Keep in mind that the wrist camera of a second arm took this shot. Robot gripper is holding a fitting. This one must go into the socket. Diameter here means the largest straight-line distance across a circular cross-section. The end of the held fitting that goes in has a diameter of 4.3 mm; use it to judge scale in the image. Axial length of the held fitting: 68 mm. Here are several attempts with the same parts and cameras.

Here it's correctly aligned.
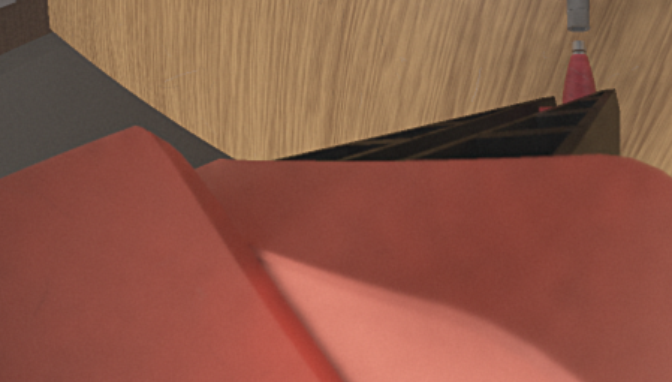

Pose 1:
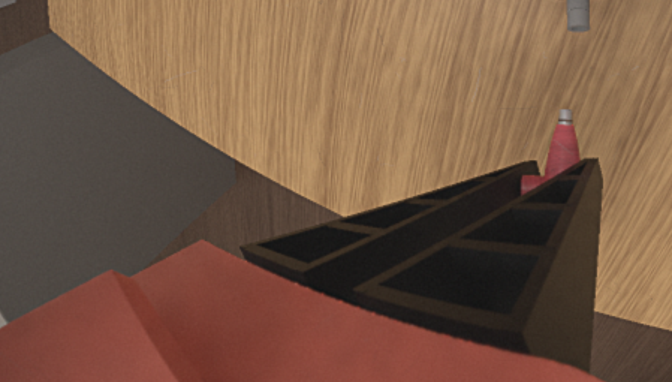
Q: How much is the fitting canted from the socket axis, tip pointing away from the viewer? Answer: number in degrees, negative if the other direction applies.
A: -10
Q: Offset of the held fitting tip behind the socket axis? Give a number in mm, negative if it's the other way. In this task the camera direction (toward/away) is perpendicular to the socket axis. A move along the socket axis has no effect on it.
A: -3
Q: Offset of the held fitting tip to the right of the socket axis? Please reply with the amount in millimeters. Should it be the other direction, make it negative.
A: -4
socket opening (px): (578, 28)
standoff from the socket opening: 27 mm

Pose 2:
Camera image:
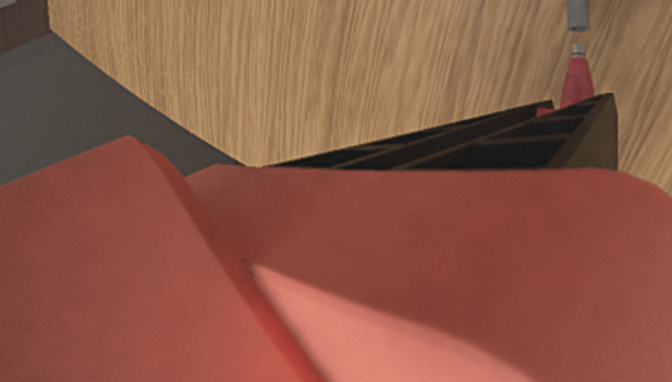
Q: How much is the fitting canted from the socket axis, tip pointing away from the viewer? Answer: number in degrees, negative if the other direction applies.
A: 2
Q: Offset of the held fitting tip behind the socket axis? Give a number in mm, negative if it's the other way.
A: 0
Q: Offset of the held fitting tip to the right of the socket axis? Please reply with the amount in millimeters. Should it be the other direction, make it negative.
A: 0
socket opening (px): (578, 28)
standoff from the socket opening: 6 mm

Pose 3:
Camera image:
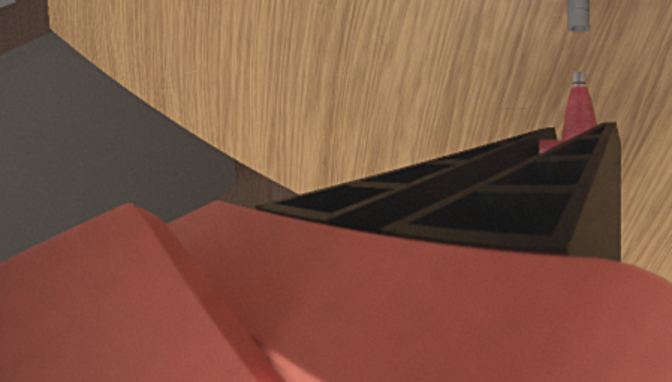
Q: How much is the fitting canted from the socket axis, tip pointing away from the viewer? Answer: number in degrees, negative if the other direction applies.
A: 0
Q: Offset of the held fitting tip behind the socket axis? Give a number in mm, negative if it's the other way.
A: 0
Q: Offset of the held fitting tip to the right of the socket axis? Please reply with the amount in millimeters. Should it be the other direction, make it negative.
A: 0
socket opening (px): (578, 28)
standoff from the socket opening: 15 mm

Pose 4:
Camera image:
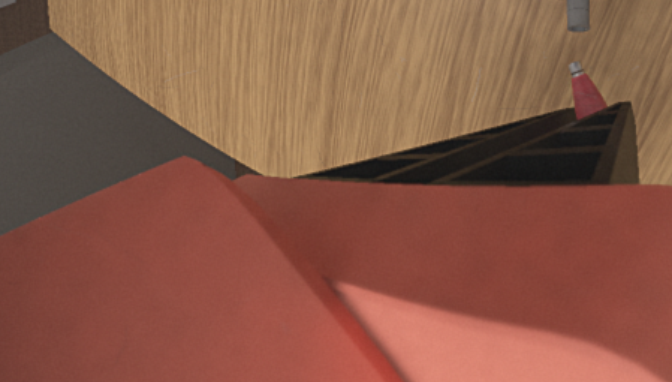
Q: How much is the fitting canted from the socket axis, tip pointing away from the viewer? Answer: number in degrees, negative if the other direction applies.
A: -9
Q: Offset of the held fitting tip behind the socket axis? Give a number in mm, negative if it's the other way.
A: 3
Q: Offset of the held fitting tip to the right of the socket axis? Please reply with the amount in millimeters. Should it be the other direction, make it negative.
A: -2
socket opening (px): (578, 28)
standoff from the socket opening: 11 mm

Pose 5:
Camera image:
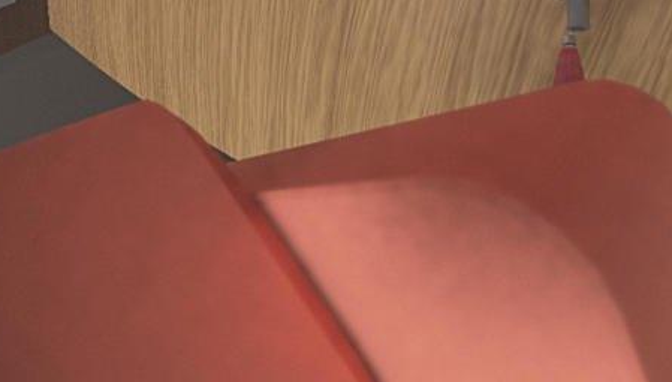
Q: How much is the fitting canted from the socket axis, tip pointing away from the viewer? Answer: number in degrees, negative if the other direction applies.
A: 4
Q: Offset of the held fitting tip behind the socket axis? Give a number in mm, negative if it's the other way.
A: 4
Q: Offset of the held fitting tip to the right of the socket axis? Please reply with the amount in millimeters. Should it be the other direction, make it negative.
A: -3
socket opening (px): (578, 28)
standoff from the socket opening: 1 mm

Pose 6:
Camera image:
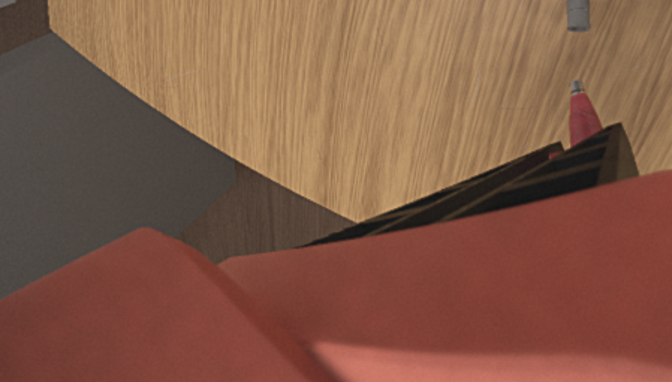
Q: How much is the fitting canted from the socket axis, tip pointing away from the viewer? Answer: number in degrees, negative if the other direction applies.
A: 6
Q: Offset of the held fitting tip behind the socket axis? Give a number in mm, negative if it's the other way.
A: 1
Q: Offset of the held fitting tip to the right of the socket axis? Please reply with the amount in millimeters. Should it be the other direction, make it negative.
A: -1
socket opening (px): (578, 28)
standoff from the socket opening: 18 mm

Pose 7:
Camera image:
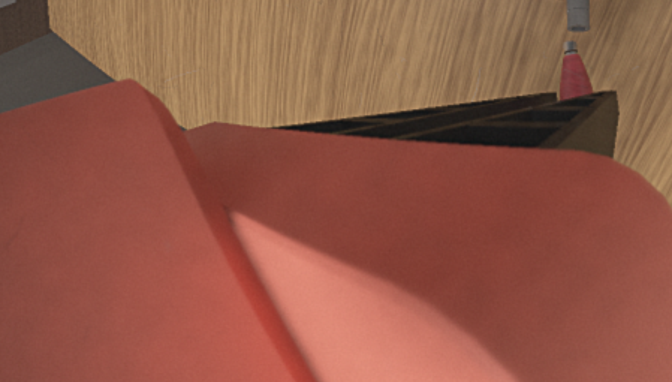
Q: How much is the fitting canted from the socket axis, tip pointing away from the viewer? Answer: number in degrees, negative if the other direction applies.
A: 0
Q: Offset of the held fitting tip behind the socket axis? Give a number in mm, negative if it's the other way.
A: -1
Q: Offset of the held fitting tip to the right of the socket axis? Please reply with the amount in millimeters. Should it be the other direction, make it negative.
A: -3
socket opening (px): (578, 28)
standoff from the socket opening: 5 mm
